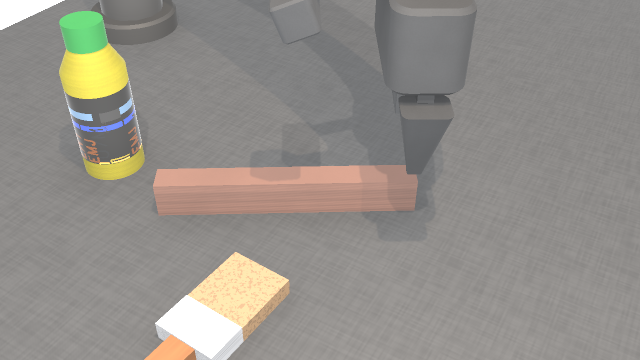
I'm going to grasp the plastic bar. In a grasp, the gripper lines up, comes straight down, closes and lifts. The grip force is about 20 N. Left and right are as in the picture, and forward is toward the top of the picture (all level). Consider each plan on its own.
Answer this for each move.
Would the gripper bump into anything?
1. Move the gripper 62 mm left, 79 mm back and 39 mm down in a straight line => No.
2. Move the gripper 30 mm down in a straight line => No.
